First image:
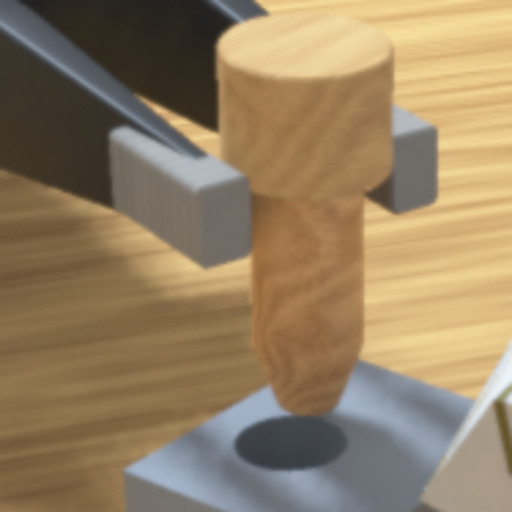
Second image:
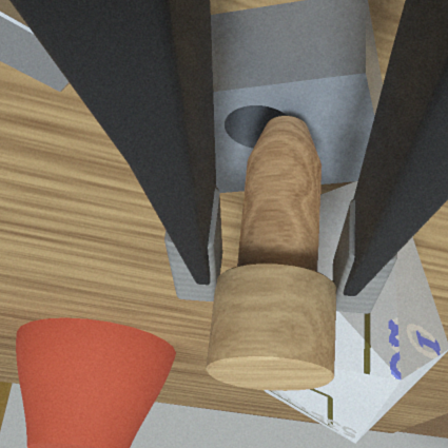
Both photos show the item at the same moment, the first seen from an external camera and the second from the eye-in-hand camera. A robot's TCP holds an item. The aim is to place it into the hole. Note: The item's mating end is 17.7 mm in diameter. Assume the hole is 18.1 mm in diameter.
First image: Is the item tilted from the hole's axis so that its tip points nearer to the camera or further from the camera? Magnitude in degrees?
Further, 1.5 degrees

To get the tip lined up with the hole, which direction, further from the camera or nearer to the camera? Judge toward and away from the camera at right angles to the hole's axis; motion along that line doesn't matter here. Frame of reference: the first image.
Nearer

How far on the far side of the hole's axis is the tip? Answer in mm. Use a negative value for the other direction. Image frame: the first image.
8.0

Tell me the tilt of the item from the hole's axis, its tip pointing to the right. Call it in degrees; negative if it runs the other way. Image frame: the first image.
-1.1

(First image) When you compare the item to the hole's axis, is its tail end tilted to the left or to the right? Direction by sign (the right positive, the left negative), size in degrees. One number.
1.1

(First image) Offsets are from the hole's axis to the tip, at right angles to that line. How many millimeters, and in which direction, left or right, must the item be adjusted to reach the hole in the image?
3.0 mm, left
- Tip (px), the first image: (308, 400)
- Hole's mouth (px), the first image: (290, 442)
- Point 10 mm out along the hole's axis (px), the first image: (289, 387)
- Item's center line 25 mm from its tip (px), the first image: (307, 261)
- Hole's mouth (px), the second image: (259, 128)
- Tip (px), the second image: (286, 128)
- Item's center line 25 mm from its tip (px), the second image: (280, 219)
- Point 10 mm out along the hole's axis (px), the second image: (256, 161)
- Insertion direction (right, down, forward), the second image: [0.05, -0.89, 0.46]
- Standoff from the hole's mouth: 3.3 mm
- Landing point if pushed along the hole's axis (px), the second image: (287, 117)
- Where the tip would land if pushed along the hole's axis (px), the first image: (308, 418)

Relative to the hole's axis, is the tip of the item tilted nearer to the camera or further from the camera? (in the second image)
Nearer

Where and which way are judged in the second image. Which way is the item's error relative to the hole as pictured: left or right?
Right

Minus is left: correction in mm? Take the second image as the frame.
-6.7 mm
